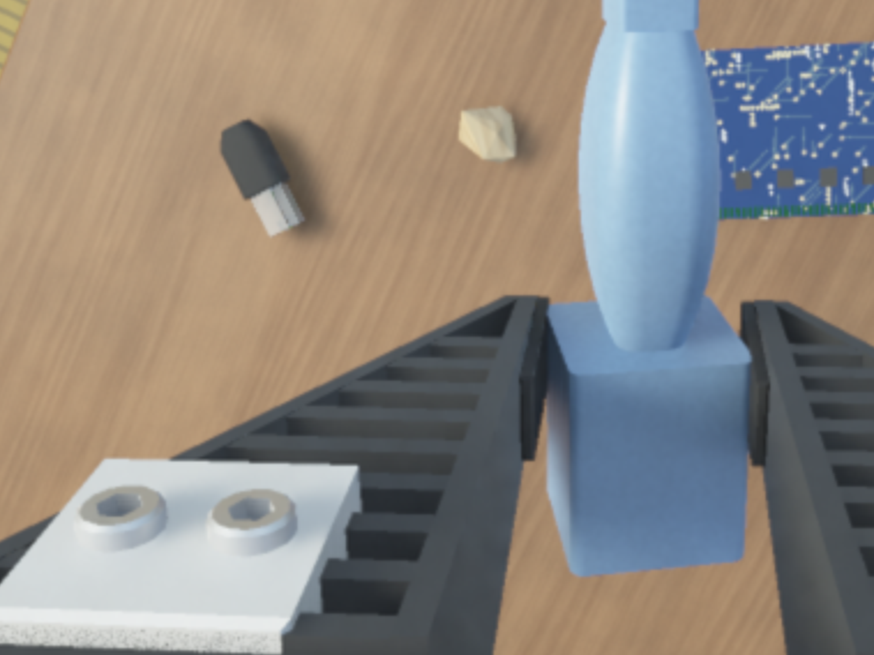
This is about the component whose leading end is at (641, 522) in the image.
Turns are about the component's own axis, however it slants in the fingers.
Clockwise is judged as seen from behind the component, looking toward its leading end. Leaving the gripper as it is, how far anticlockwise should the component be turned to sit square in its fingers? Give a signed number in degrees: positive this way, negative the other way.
-13
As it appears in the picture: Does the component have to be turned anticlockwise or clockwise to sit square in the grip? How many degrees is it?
Clockwise, 13°
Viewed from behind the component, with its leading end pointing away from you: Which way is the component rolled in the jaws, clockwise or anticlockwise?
Anticlockwise
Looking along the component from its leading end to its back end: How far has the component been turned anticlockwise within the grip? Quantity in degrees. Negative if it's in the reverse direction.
-13
